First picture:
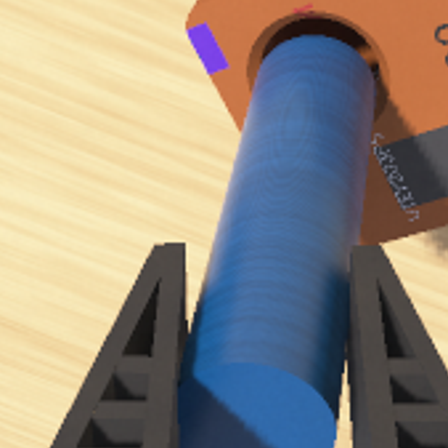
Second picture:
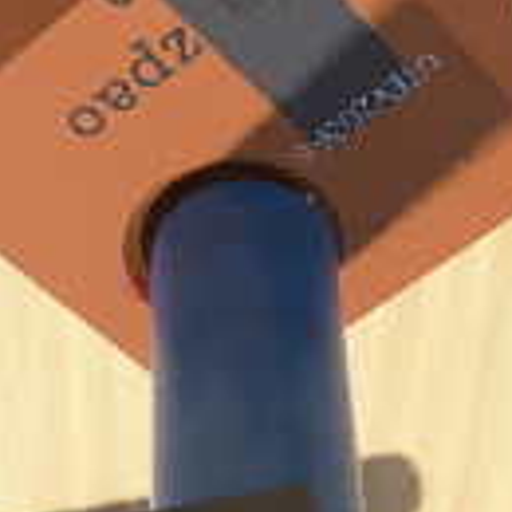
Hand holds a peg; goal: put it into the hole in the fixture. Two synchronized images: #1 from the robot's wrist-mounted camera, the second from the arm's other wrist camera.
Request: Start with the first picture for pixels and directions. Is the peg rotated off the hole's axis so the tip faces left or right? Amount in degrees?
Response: Left, 5°
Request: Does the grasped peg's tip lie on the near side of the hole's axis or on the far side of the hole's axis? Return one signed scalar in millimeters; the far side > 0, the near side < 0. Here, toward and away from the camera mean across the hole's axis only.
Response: 1.1
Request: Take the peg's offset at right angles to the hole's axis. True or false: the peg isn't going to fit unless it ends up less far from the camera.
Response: True
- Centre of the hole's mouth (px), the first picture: [317, 79]
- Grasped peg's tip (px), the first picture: [315, 90]
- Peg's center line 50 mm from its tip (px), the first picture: [282, 262]
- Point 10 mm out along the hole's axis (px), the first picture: [306, 107]
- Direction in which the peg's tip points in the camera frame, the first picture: [0.13, -0.61, 0.78]
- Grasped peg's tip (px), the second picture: [244, 259]
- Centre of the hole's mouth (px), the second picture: [233, 249]
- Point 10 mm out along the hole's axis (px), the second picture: [237, 307]
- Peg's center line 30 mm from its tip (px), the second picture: [252, 426]
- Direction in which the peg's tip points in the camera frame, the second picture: [-0.03, -0.70, 0.71]
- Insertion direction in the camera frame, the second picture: [-0.05, -0.77, 0.64]
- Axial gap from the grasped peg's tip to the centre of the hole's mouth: 2.1 mm
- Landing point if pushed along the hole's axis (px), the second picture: [243, 247]
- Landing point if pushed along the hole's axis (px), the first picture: [317, 84]
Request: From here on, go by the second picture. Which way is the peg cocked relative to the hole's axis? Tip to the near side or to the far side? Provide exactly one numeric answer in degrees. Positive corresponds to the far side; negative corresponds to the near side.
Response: 5
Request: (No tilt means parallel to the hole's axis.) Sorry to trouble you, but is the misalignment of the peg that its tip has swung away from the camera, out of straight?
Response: Yes
